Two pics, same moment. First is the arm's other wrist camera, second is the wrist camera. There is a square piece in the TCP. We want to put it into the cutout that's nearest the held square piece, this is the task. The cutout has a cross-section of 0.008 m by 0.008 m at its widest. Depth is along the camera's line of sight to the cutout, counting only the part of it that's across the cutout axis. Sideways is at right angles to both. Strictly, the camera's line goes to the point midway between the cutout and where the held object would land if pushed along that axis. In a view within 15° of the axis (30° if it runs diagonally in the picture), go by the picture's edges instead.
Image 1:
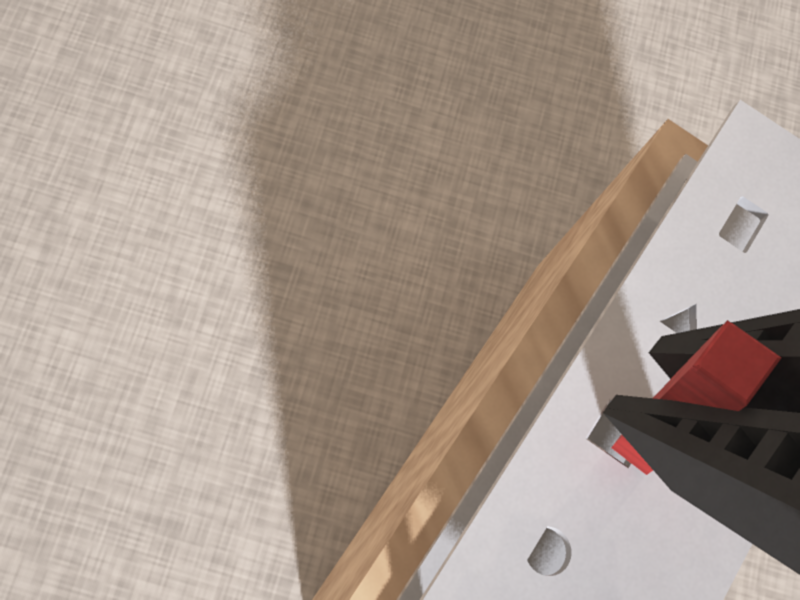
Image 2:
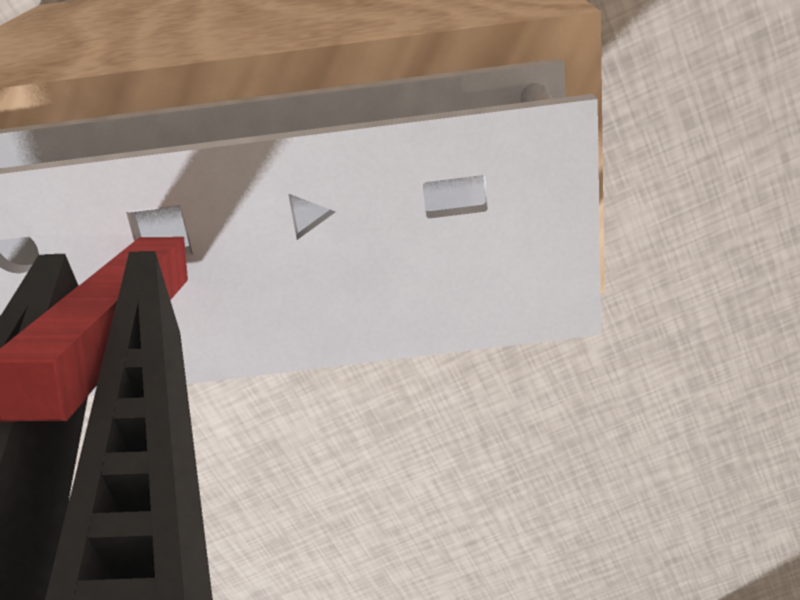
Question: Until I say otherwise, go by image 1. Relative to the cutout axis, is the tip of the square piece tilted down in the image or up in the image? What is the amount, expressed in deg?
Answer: Down, 7°
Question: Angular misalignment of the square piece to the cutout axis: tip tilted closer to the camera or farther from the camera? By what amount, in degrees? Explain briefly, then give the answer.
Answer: If it were straight, the square piece would be seen about 23° from end-on
It's seen about 16° from end-on
Its back end leans 23 - 16 = 7° closer to the camera, so its tip points farther from the camera
Answer: Farther, 7°
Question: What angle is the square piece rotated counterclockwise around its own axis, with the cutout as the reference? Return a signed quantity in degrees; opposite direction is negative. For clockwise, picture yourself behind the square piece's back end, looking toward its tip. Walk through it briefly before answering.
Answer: Across its tip, its midline runs from (624, 433) to (656, 457)
Matched to the cutout, that would run from (623, 435) to (657, 456)
So it's rolled about 6° clockwise
Answer: -6
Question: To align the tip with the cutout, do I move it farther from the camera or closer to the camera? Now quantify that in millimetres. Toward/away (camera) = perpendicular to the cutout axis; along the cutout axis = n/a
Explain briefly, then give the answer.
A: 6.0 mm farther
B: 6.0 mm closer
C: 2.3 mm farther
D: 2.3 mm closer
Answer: Image 1: tip at (640, 445), cutout at (619, 432)
Image 2: tip at (164, 258), cutout at (159, 233)
Let g be the gap along the axis, d the offset away from image 1's camera, and s the offset downward in image 1
s ≈ 3.1 mm
In image 1 it looks 2.4 mm out along the axis: 0.37 g + 0.93 d - 0.02 s = 2.4
In image 2 it looks 3.2 mm out along the axis: 0.44 g + 0.01 d + 0.9 s = 3.2
Solving: g = 0.9 mm, d = 2.3 mm
Answer: D
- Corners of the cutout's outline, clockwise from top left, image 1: (611, 399), (650, 426), (627, 465), (588, 438)
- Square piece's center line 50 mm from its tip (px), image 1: (730, 367)
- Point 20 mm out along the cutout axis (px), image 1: (667, 415)
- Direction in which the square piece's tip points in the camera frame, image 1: [0.05, 0.34, 0.94]
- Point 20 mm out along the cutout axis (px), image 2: (131, 290)
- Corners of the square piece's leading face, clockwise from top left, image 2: (142, 238), (182, 238), (186, 277), (146, 277)
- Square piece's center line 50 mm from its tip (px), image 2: (38, 380)
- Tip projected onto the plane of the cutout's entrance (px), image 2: (165, 255)
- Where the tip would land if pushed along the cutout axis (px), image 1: (638, 446)
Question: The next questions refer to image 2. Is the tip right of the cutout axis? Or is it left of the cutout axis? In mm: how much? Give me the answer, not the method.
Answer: Right, 2.3 mm
